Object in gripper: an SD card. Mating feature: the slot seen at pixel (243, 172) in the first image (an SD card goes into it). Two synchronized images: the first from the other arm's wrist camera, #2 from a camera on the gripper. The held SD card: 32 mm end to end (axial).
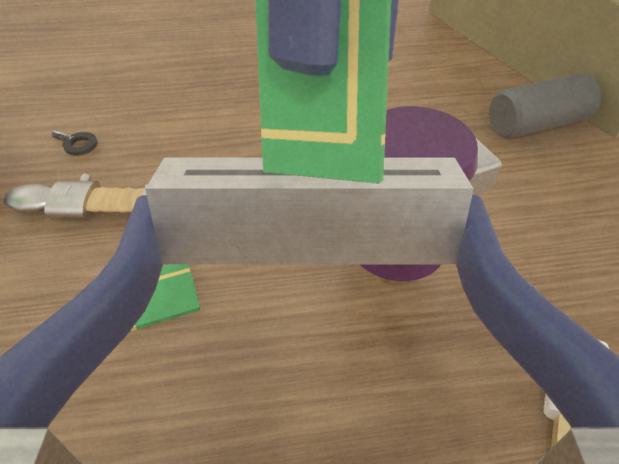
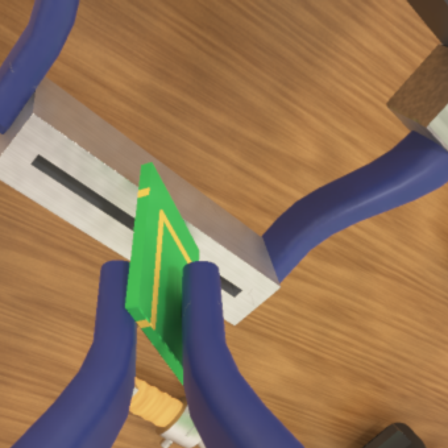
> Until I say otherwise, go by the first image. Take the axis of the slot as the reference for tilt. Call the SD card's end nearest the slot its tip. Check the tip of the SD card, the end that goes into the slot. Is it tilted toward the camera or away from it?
Toward the camera
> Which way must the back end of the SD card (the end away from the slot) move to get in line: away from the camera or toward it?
Toward it
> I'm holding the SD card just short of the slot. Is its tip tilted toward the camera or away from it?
Toward the camera.
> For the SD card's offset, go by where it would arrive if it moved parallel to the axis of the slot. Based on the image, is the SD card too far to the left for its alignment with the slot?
No
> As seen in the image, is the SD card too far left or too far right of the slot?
Too far right
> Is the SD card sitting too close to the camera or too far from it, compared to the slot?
Too close
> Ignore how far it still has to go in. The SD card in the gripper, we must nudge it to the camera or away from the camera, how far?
Away from the camera, 9.8 mm.
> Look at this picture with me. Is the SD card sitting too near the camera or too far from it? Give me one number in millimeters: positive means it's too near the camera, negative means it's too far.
+9.8 mm
